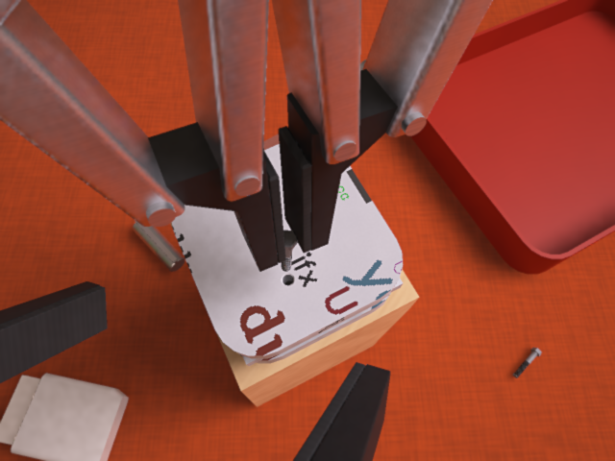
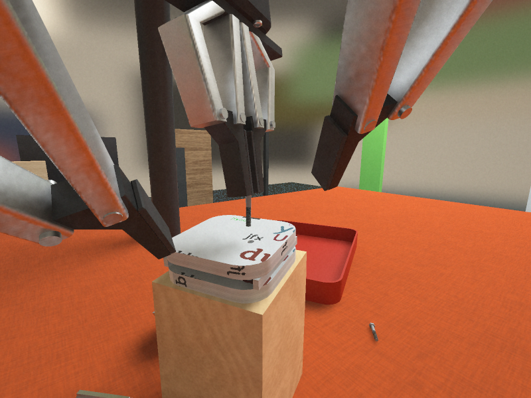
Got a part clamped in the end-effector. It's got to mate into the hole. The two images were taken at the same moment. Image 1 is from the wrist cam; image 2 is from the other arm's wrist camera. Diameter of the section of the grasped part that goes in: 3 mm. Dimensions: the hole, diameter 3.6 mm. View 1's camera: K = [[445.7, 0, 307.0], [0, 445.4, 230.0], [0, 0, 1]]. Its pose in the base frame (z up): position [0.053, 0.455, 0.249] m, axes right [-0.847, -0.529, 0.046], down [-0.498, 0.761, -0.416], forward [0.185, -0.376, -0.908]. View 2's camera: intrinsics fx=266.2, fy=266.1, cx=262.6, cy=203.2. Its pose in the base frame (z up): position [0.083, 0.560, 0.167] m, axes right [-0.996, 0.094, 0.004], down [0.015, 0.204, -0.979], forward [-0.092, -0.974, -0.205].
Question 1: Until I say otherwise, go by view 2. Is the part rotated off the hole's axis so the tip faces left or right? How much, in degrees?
3 degrees left

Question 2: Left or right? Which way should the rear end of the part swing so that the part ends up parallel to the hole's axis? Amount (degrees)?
3 degrees left

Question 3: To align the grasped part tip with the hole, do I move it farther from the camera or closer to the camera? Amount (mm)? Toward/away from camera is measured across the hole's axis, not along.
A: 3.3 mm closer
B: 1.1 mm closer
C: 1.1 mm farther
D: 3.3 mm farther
B

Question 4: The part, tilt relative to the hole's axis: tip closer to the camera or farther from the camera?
closer

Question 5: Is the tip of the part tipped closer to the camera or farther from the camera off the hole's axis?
closer

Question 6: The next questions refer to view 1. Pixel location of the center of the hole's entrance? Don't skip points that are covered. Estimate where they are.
(287, 279)

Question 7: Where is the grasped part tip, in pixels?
(286, 267)

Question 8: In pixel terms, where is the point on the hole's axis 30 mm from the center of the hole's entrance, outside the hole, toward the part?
(279, 246)

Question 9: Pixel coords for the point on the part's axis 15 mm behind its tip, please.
(287, 247)

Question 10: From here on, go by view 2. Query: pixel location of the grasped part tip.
(248, 226)

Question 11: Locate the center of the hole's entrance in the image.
(250, 241)

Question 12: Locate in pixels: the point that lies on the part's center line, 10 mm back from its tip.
(248, 208)

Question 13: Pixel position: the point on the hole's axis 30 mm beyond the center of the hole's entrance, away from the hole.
(247, 189)

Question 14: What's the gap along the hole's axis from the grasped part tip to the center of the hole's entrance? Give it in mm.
9.0 mm

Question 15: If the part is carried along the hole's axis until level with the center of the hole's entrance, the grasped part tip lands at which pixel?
(249, 240)

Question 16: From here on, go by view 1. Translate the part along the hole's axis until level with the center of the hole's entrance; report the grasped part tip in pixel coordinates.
(288, 275)
